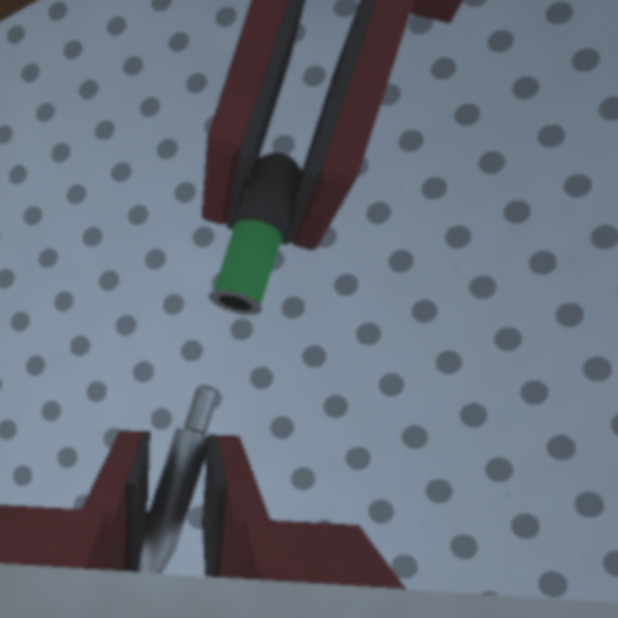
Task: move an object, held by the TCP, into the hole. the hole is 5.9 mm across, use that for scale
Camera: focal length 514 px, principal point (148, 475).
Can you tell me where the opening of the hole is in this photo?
(235, 303)
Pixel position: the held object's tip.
(208, 387)
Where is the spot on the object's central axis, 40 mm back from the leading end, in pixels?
(154, 554)
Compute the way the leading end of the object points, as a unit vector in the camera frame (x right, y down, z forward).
[0.31, -0.95, 0.00]
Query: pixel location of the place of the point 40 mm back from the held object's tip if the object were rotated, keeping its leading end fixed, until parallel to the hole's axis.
(155, 554)
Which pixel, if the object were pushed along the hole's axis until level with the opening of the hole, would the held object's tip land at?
(220, 351)
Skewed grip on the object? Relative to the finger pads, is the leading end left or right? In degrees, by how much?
right, 15°
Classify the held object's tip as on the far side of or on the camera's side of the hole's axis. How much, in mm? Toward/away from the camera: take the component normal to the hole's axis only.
far side, 32 mm
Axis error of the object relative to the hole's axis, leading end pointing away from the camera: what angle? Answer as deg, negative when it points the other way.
0
